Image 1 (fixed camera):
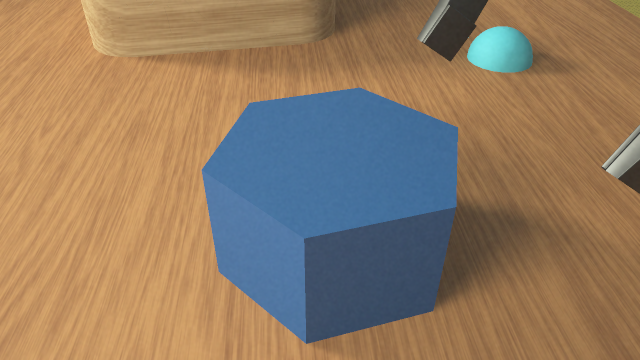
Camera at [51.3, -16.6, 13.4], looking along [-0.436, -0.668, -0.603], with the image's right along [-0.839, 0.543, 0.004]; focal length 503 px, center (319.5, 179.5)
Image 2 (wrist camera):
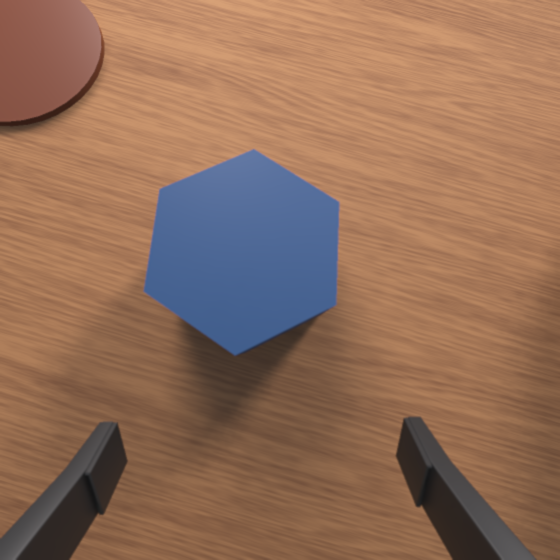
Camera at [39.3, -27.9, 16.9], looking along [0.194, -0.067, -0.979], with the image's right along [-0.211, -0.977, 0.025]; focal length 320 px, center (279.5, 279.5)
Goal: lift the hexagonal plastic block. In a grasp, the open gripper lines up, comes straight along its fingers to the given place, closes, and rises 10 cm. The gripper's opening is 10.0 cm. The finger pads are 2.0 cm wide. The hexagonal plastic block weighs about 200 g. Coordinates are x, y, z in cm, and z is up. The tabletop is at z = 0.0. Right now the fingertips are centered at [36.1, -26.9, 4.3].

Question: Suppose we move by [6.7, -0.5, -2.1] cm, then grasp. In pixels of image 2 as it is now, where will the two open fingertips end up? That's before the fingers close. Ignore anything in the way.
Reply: [137, 274] and [351, 273]

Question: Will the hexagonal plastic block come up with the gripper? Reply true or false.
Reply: true
